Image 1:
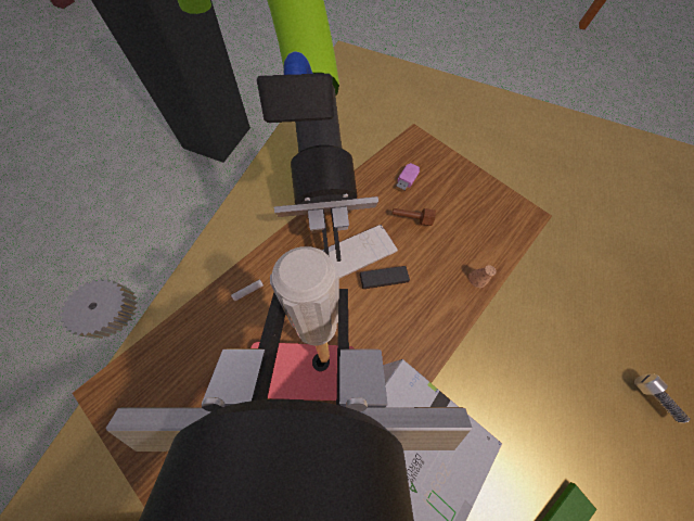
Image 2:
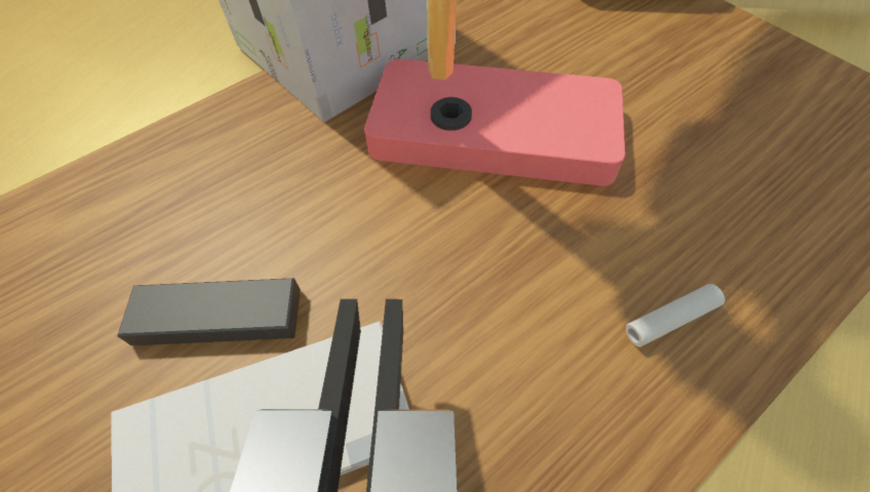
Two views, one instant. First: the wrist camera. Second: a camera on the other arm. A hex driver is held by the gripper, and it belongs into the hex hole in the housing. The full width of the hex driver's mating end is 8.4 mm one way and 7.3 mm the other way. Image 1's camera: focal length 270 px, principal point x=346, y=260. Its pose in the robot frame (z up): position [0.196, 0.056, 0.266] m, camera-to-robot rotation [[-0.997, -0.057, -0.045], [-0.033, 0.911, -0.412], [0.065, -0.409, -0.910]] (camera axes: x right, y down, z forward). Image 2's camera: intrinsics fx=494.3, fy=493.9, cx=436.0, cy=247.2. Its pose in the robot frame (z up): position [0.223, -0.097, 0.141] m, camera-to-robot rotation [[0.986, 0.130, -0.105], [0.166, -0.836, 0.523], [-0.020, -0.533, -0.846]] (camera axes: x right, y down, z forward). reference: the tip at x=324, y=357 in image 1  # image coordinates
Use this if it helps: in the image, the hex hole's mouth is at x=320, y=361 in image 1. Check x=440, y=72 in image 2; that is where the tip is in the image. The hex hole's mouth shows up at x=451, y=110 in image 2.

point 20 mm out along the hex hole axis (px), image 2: x=451, y=64

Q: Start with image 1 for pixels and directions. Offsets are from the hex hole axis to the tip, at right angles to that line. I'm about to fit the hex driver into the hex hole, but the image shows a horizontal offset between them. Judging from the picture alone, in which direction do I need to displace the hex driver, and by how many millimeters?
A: Left, 3.4 mm.

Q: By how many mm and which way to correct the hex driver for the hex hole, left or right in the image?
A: 3.4 mm left
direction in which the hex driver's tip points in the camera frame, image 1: [-0.02, 0.51, 0.86]

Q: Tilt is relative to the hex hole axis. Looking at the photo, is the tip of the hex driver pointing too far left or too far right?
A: It's pointing too far right.

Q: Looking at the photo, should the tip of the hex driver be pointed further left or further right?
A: It should be pointed further left.
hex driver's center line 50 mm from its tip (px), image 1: x=320, y=341
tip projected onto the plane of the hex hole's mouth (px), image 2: x=441, y=114
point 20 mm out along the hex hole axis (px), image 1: x=320, y=360

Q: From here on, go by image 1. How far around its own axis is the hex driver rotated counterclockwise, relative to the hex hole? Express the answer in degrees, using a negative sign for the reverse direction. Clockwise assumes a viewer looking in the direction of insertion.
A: 1.7

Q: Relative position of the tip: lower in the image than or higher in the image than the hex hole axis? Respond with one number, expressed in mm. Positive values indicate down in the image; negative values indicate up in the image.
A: -2.5

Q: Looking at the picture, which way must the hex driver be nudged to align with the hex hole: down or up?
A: Down
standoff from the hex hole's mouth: 18.5 mm
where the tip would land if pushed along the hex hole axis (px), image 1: x=324, y=358

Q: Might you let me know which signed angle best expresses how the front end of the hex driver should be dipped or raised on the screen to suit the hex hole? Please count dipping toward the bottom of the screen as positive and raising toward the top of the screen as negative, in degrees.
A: -6.4°

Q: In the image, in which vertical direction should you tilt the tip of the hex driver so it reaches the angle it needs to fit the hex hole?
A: Up
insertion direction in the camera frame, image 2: [0.02, 0.53, 0.85]
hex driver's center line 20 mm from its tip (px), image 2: x=441, y=20
